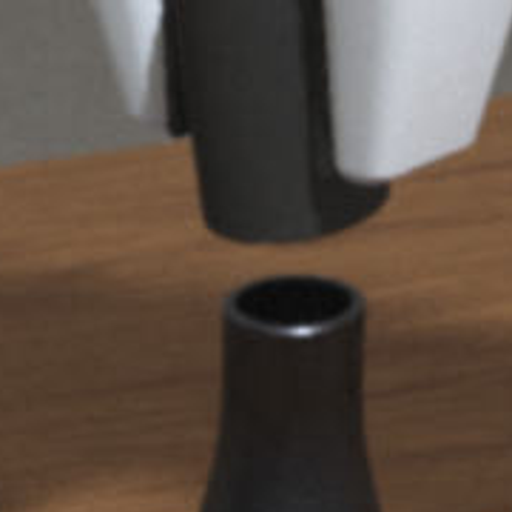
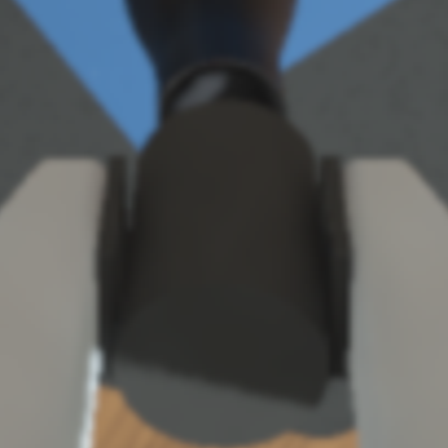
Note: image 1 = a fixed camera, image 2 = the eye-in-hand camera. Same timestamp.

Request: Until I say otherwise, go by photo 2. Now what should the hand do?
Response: Swing the held cap's back end 4 degrees to the right and 6 degrees toward the viewer, pivoting on its leading end. Then push it straight on.
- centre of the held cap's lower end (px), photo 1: (295, 204)
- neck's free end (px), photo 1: (293, 301)
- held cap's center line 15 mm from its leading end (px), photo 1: (281, 86)
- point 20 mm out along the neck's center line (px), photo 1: (296, 144)
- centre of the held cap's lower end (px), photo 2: (227, 174)
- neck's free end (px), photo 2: (222, 121)
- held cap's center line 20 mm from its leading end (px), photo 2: (223, 294)
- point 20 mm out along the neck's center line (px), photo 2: (229, 210)
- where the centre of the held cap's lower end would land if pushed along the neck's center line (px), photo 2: (222, 121)
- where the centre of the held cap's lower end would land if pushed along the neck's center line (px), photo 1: (294, 301)
